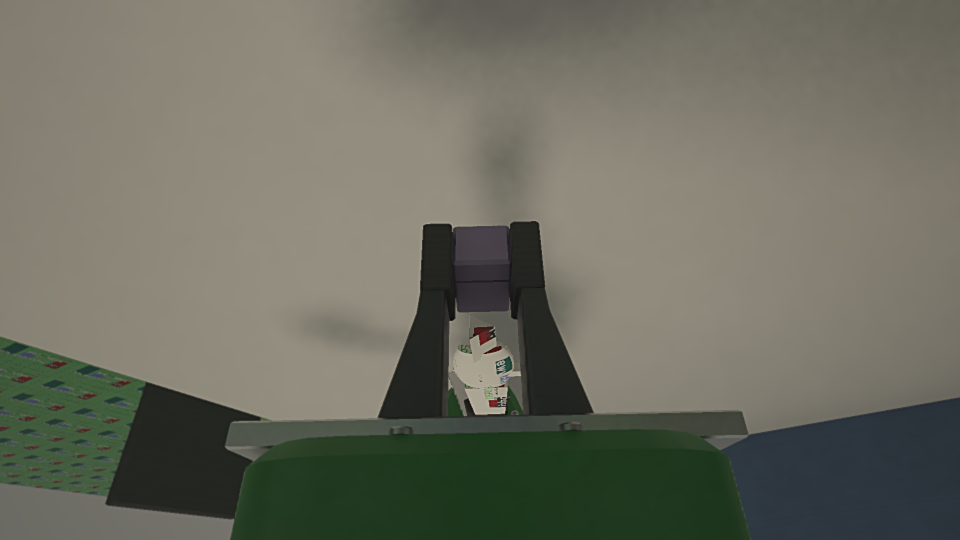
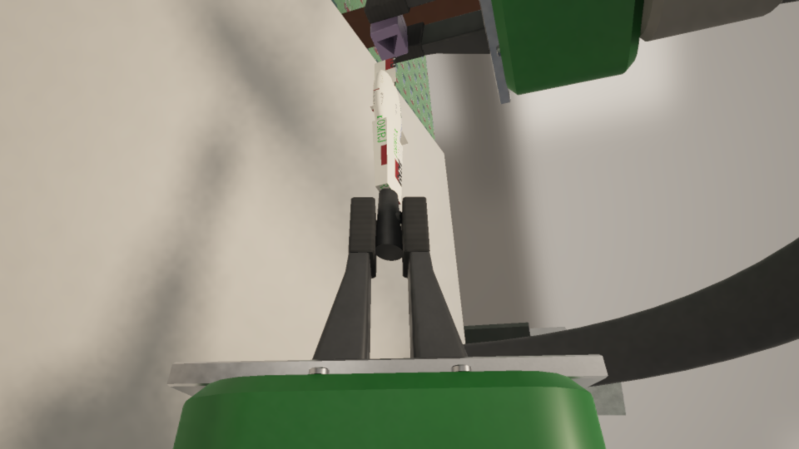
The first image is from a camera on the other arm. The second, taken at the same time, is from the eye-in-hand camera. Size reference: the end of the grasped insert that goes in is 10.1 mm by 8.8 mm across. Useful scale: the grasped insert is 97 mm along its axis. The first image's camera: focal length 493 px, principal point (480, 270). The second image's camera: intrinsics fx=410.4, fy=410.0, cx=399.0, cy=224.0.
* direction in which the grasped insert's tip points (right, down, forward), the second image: [-0.02, -0.85, 0.53]
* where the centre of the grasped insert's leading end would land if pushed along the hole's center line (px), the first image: (476, 292)
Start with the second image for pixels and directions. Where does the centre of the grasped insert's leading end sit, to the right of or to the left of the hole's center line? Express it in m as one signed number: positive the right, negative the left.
-0.0011
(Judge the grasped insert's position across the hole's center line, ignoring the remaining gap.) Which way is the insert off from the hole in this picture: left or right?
left
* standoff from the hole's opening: 0.0201 m
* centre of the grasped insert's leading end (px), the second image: (387, 65)
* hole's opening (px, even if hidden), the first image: (482, 293)
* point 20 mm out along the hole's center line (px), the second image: (389, 68)
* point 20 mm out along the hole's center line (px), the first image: (483, 327)
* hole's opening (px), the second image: (389, 43)
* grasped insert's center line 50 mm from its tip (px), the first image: (486, 387)
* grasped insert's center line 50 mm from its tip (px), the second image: (388, 146)
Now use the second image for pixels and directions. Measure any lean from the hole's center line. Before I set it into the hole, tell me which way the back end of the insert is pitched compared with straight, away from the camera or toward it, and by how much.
Away from the camera by 3.3°
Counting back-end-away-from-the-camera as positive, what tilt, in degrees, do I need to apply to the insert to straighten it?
-3.3 degrees
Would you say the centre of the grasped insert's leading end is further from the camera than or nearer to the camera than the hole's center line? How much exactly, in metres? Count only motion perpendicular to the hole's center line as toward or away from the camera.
nearer, 0.0016 m
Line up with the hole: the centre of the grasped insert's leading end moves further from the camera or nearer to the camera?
further
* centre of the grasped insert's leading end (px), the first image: (477, 326)
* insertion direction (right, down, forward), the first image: [-0.02, -0.63, -0.78]
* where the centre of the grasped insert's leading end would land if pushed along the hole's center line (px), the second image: (387, 40)
